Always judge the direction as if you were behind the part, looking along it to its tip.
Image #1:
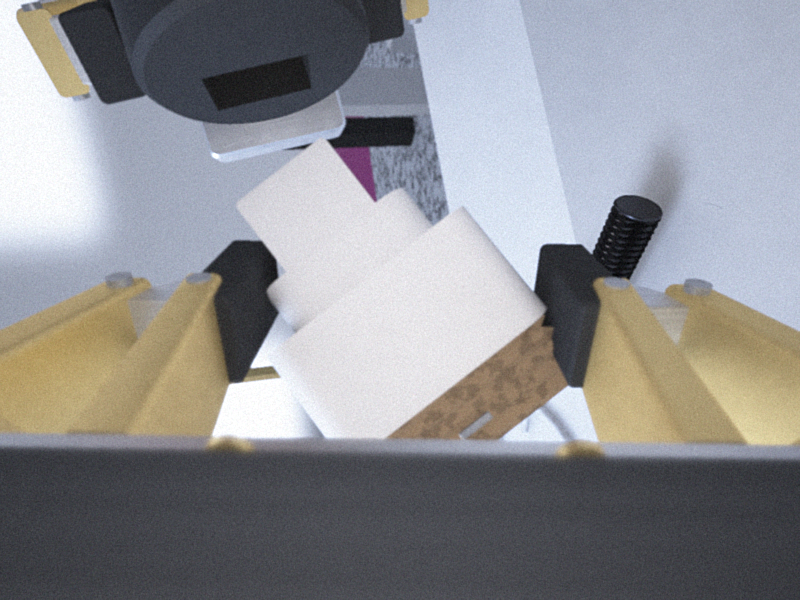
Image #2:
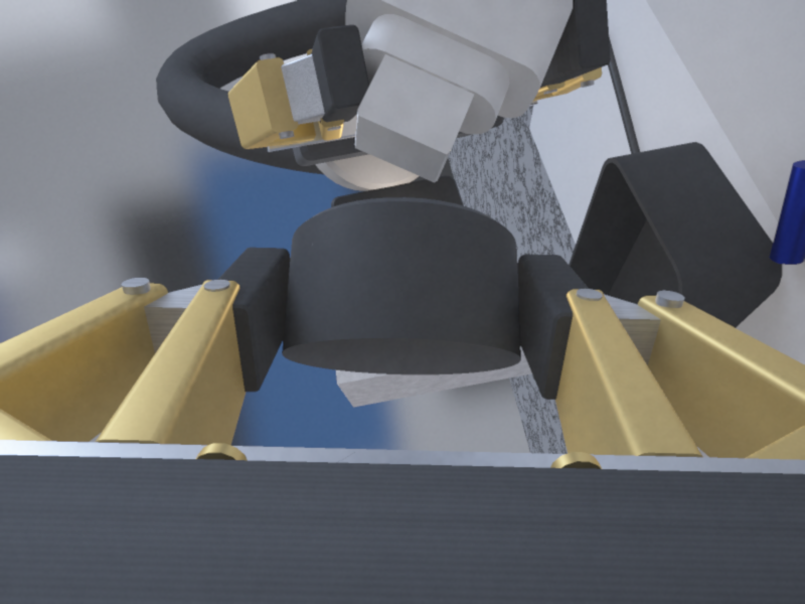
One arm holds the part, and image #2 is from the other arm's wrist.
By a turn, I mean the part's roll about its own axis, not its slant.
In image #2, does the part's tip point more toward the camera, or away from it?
toward

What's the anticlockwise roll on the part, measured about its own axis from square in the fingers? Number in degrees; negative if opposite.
-1.1
